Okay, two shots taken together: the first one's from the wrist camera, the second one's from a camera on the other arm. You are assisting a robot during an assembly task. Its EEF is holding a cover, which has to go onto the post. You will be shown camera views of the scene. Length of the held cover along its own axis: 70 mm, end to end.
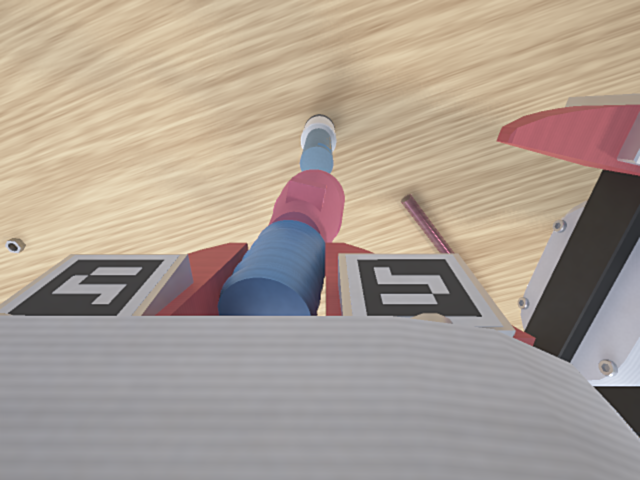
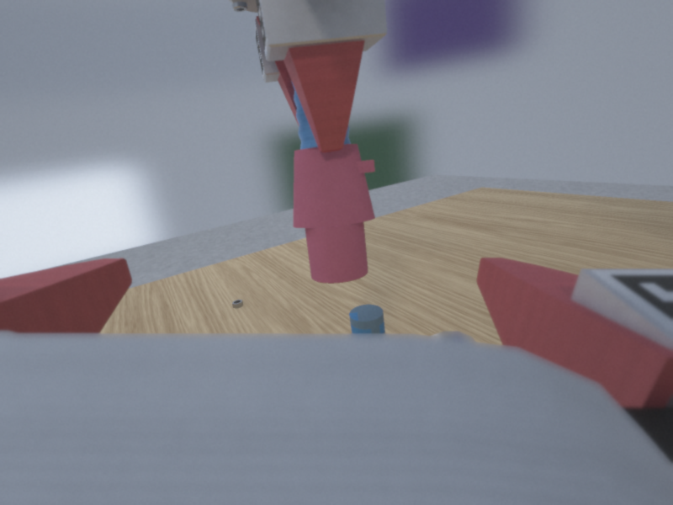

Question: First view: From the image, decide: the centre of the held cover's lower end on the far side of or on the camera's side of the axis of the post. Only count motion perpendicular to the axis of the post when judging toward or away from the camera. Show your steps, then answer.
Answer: The first view: leading end at (315, 198), post at (316, 163)
The second view: leading end at (339, 274), post at (366, 312)
Let g be the gap along the axis, d the offset away from the first view's camera, and s the offset to the right in the first view
s ≈ 0.5 mm
In the first view it looks 12.2 mm out along the axis: 0.24 g + 0.97 d - 0.01 s = 12.2
In the second view it looks 14.9 mm out along the axis: 0.87 g - 0.07 d - 0.48 s = 14.9
Solving: g = 18.1 mm, d = 8.1 mm
=> far side
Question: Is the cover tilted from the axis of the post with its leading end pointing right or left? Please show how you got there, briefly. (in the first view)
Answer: Leading end at (315, 198)
50 mm back along its center line: (287, 264)
If it were straight, that would be at (309, 274)
The difference has a component of 22.9 px left
At about 4.54 px/mm, that's 22.9 / 4.54 = 5.0 mm
Its tail end leans asin(5.0 / 50) = 6° that way, so its leading end points right
=> right
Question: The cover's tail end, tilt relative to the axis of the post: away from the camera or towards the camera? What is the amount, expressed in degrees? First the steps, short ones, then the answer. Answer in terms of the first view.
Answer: If it were straight, the cover would be seen about 19° from end-on
It's seen about 18° from end-on
Its tail end leans 19 - 18 = 1° towards the camera, so its leading end points away from the camera
=> towards, 1°
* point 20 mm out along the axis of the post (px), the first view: (315, 178)
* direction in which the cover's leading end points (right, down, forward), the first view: [0.11, -0.39, 0.91]
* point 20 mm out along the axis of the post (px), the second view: (360, 265)
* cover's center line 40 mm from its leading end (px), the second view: (327, 163)
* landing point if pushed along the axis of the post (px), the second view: (345, 316)
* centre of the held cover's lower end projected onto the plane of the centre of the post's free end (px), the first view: (316, 184)
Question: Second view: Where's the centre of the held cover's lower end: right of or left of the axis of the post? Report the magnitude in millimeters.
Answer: left, 8.0 mm
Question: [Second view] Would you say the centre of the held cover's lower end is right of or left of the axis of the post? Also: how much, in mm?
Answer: left, 8.0 mm
